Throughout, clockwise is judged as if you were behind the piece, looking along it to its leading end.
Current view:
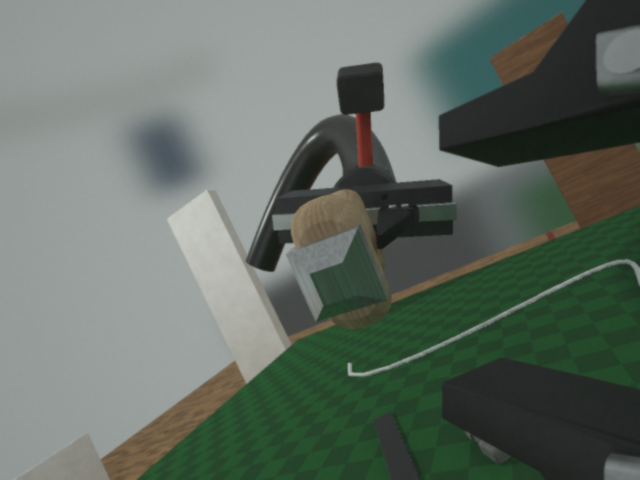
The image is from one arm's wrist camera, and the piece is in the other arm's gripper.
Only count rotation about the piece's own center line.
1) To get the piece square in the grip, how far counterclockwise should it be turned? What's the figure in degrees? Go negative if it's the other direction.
18
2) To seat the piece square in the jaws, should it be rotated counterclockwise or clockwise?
Counterclockwise
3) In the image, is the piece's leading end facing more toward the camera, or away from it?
Toward
